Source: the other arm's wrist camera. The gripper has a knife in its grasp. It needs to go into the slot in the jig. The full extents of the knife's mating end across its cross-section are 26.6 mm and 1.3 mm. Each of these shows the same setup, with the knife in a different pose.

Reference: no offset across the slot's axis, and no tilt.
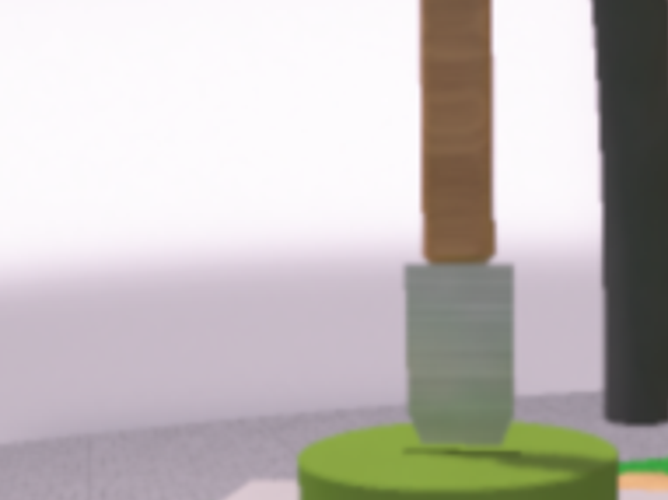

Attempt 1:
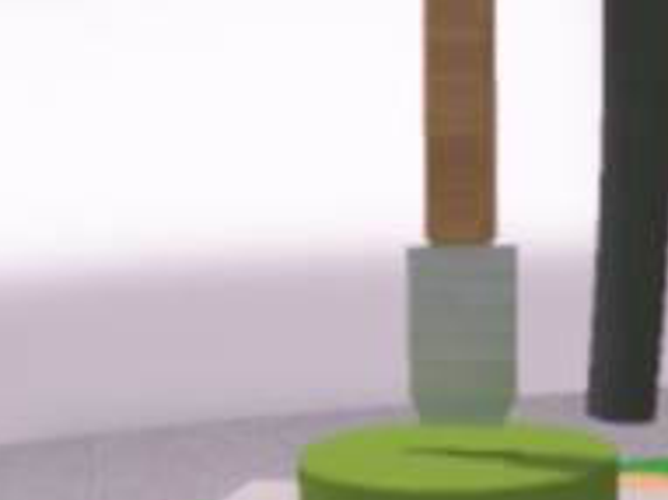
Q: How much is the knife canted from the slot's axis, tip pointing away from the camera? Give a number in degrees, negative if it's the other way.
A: 0

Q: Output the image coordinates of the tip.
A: [463, 427]

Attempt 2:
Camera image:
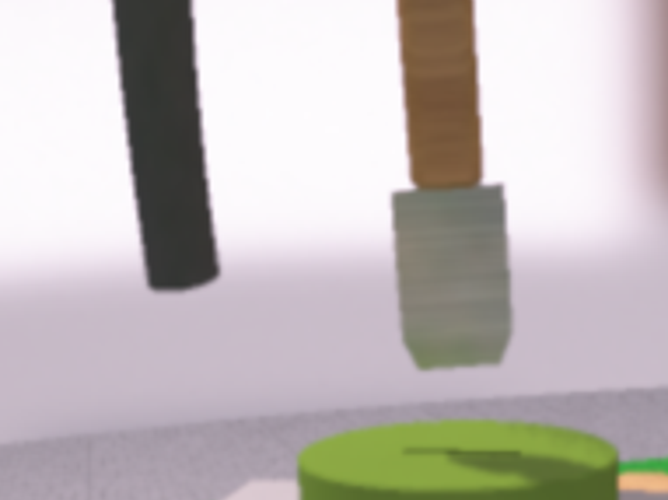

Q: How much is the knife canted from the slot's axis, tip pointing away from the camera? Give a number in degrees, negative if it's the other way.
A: +12

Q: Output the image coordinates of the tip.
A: [459, 367]

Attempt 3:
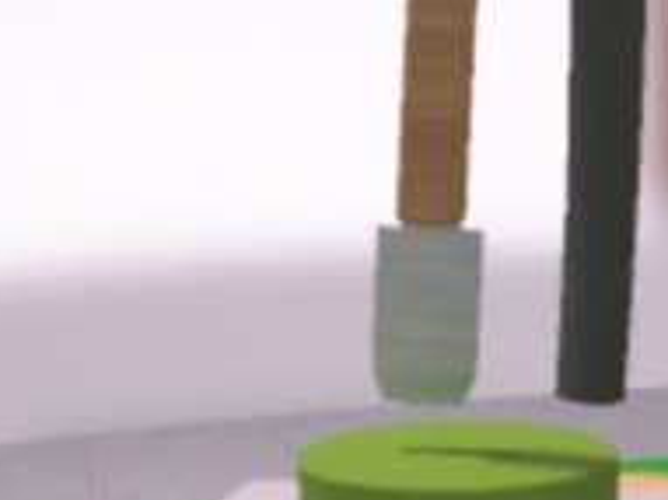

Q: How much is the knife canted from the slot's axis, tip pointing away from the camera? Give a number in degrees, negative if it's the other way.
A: +1

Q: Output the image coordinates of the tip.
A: [422, 403]

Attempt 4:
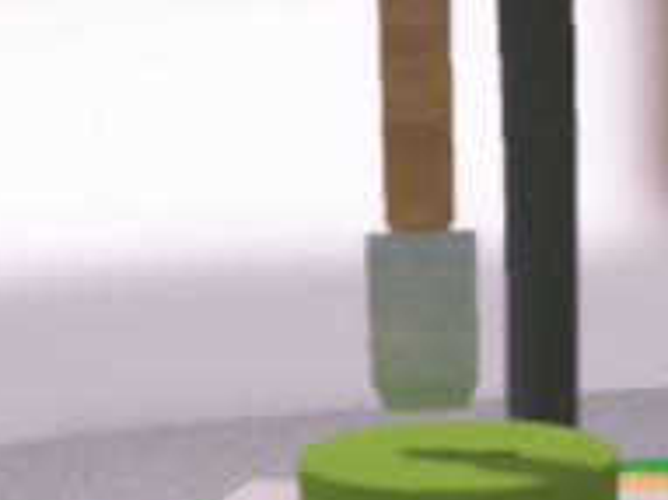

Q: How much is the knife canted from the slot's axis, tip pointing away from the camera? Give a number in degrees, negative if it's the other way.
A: +4

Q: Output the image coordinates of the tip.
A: [426, 411]

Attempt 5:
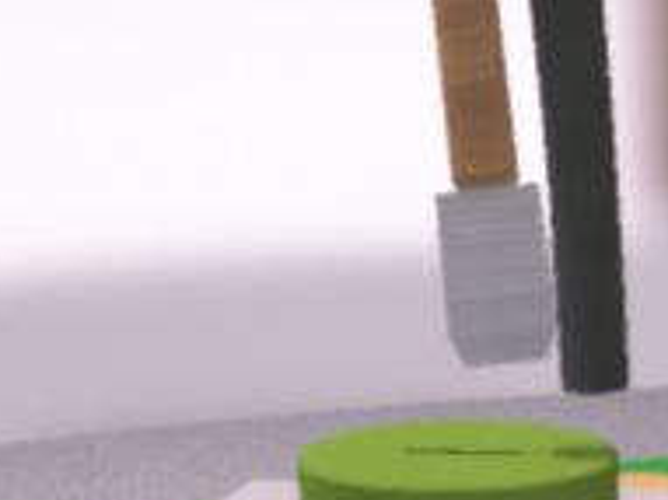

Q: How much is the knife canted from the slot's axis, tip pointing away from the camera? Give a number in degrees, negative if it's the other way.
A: -10

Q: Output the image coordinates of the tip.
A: [506, 363]

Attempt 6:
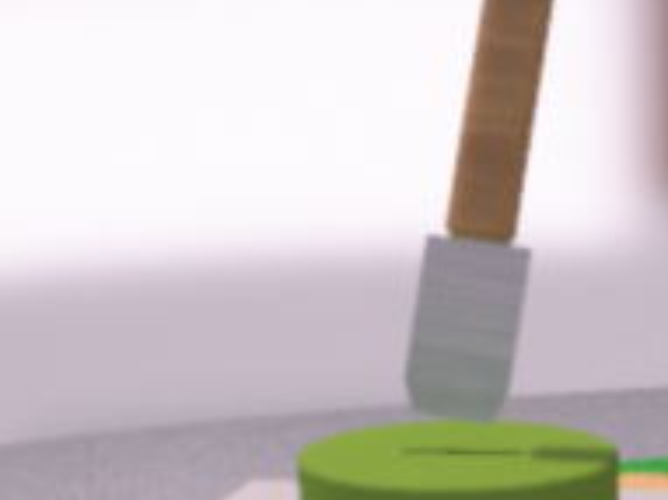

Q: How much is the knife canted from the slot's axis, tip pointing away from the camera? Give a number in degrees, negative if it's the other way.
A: -5

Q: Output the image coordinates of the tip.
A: [450, 417]

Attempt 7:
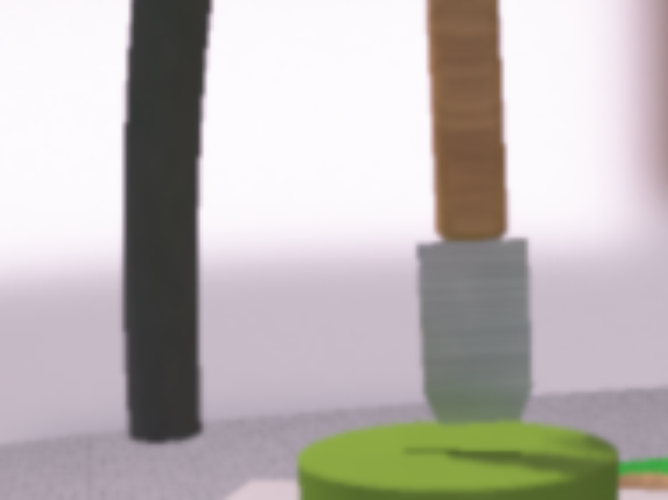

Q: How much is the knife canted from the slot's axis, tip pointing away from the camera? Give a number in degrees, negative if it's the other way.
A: +2

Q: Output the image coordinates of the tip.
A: [479, 422]
